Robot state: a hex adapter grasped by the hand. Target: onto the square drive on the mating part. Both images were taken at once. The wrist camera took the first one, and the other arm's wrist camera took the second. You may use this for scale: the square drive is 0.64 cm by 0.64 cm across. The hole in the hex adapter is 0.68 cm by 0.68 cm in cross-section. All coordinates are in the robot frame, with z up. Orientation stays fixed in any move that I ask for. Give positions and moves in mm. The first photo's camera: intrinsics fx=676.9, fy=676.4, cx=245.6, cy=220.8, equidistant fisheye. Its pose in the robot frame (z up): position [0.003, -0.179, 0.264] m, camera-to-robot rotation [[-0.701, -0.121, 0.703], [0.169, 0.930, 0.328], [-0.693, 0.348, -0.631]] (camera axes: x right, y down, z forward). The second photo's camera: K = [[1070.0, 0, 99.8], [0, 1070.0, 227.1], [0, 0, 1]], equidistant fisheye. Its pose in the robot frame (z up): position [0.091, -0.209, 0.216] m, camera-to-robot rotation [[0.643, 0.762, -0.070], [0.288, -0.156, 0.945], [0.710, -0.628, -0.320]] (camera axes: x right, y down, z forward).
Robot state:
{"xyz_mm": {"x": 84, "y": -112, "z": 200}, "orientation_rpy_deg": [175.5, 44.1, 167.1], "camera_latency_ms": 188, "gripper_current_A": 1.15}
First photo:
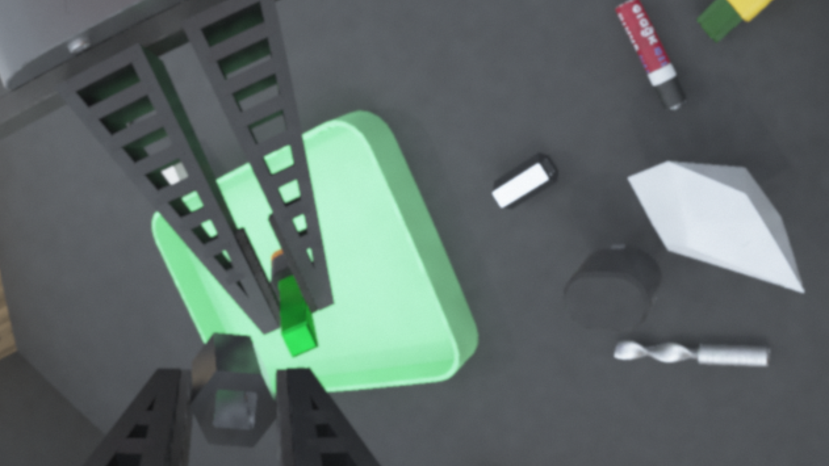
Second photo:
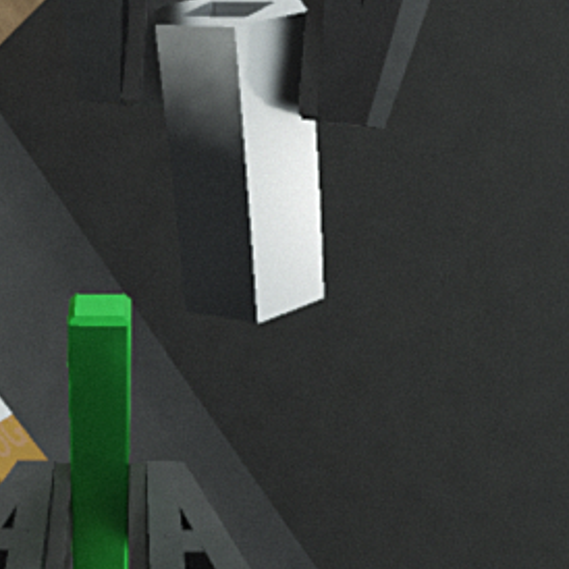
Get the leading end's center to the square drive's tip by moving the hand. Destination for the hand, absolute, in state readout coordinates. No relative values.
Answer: {"x": 75, "y": -113, "z": 187}
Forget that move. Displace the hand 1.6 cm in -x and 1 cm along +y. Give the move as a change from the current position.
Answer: {"x": -16, "y": 10, "z": 0}
